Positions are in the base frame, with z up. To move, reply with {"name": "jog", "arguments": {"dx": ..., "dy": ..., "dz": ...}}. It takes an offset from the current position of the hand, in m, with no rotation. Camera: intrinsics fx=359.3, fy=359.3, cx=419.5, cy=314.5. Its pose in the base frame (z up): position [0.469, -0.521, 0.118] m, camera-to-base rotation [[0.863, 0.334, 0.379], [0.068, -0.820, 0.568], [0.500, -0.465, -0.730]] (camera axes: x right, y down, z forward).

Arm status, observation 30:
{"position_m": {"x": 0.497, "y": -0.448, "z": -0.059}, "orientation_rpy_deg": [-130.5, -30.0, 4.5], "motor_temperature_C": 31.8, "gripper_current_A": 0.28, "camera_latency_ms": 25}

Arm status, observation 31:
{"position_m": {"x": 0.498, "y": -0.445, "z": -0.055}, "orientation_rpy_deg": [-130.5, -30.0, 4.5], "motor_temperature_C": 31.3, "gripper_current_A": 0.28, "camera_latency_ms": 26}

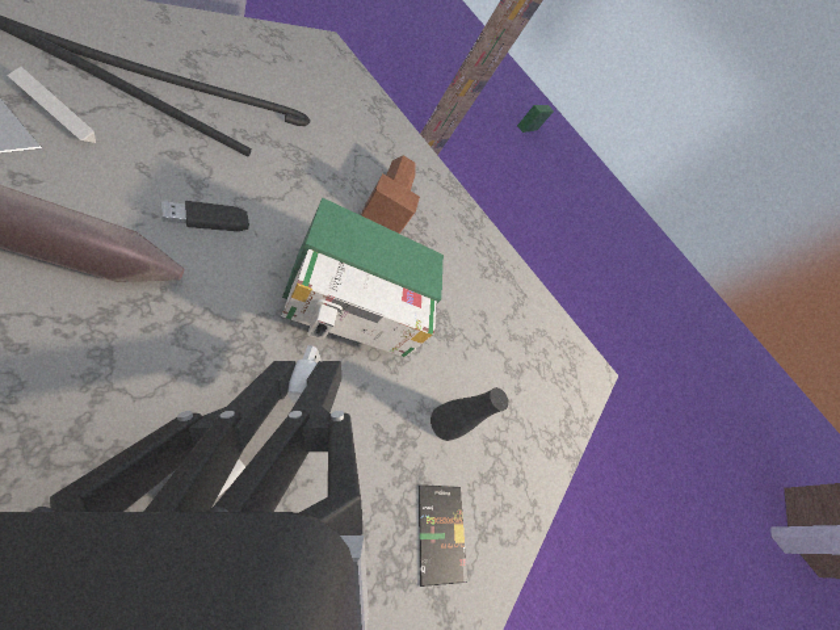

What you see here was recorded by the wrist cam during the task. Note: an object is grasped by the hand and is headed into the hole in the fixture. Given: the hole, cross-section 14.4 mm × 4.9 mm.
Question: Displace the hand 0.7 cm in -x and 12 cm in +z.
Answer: {"name": "jog", "arguments": {"dx": -0.007, "dy": 0.000, "dz": 0.120}}
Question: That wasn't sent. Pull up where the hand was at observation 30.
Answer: {"x": 0.497, "y": -0.448, "z": -0.059}
